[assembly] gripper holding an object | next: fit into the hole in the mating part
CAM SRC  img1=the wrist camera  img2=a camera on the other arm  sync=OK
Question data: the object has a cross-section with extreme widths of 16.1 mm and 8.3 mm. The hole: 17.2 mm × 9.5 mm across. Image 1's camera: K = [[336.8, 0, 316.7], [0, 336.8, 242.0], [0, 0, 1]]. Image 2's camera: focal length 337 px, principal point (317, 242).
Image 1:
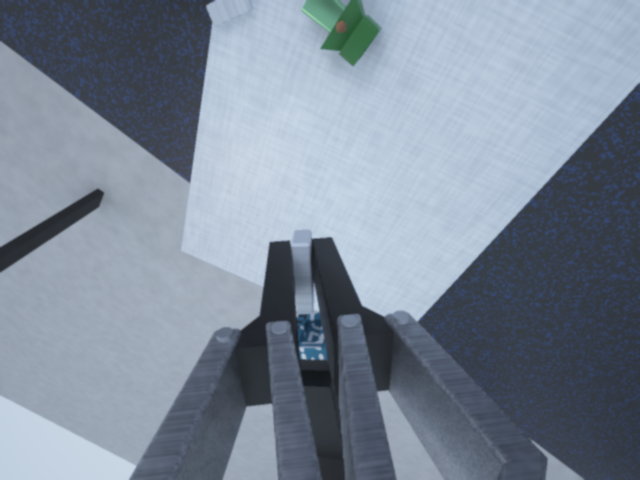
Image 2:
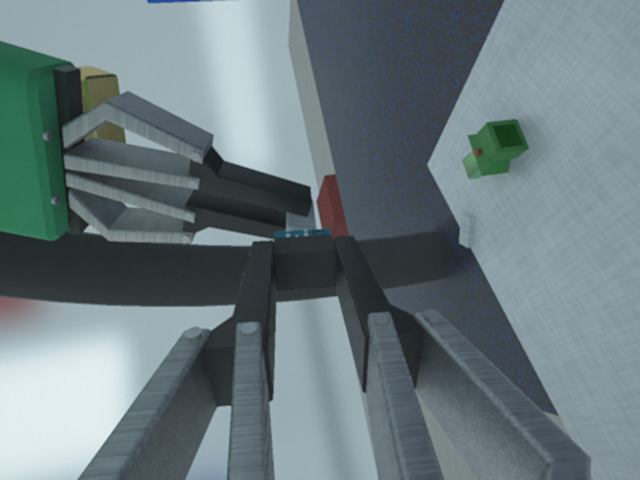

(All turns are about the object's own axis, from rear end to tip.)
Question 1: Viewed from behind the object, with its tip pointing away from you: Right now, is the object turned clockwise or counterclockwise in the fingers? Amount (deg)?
7.7° clockwise
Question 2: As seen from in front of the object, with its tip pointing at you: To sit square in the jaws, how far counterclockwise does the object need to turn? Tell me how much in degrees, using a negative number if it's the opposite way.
-7.7
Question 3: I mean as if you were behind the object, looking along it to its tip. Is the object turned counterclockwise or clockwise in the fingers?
Clockwise
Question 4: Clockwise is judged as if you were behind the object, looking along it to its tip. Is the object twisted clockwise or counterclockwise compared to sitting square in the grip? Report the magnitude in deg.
7.7° clockwise
